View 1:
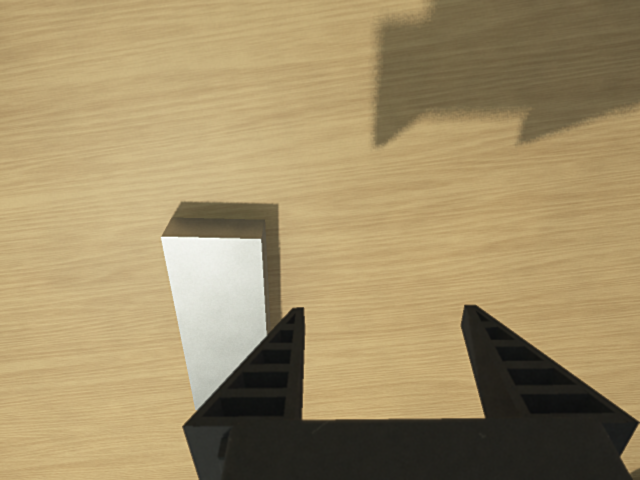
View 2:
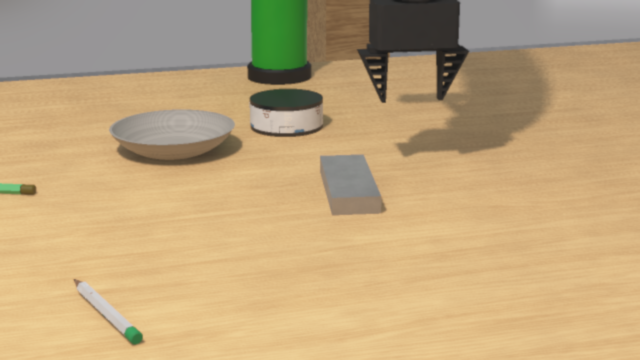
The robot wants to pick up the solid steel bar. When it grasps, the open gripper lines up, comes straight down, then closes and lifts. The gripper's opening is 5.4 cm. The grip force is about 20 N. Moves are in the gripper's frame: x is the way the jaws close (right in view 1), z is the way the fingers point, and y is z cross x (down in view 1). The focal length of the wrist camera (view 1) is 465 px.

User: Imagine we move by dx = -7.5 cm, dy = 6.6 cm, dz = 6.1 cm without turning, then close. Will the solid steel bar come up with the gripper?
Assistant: Yes.

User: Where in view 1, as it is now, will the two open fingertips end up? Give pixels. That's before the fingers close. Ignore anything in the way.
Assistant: (175, 333) and (275, 331)

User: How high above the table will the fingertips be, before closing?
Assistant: 1.0 cm

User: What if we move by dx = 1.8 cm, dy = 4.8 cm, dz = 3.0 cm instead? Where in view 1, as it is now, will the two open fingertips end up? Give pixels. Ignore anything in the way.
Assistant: (351, 349) and (471, 348)

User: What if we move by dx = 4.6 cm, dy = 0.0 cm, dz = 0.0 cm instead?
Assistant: (438, 315) and (598, 313)

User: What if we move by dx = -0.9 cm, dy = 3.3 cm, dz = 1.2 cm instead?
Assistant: (288, 357) and (422, 355)

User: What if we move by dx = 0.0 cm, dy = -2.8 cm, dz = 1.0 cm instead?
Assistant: (301, 235) and (466, 232)

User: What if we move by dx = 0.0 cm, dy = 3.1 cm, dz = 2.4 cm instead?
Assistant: (310, 333) and (438, 332)

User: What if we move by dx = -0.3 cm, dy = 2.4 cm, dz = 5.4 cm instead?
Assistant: (304, 275) and (419, 273)

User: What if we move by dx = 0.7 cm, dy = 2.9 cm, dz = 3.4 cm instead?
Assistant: (327, 313) and (450, 311)
